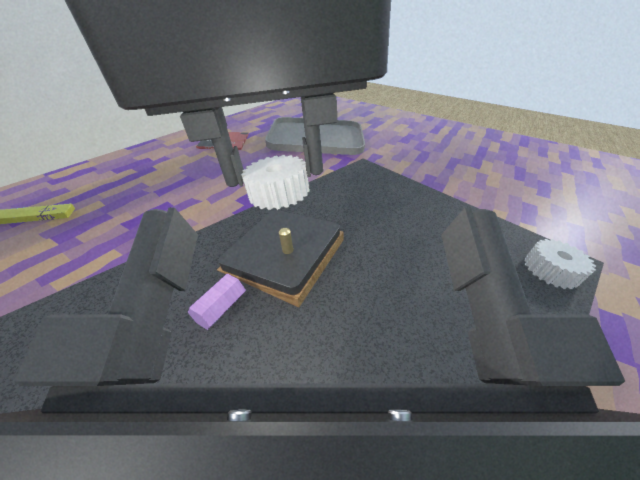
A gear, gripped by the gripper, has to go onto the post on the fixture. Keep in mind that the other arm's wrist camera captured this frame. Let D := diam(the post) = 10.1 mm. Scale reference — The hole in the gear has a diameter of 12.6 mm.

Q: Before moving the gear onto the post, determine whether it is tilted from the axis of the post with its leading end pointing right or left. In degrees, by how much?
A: Right, 2°

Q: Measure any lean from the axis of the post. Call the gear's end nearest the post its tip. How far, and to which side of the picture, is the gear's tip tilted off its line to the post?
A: 2° to the right

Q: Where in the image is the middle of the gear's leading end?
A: (279,192)

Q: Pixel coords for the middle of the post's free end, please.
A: (284,230)

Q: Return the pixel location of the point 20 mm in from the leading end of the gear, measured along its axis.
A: (274,169)

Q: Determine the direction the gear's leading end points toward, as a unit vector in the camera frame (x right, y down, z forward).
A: [0.11, 0.77, 0.63]

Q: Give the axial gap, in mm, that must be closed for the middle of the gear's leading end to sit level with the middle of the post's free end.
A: 35 mm

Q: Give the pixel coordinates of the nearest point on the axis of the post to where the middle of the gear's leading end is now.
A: (277,194)

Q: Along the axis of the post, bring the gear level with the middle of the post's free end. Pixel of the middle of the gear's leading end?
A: (286,228)
